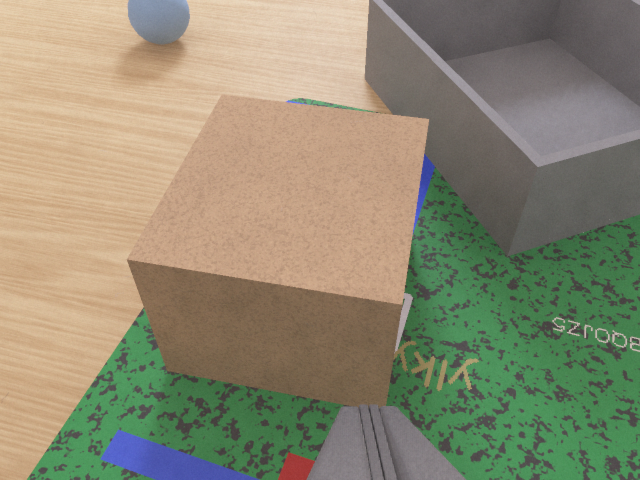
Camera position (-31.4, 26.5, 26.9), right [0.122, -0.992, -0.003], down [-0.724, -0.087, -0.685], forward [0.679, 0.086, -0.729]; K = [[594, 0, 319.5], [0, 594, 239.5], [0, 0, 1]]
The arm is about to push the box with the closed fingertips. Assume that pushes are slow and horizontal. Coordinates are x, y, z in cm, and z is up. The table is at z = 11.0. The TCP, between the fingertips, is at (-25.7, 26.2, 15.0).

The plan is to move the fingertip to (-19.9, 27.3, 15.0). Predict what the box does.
It slides, and turns counterclockwise by about 20° (seen from above).
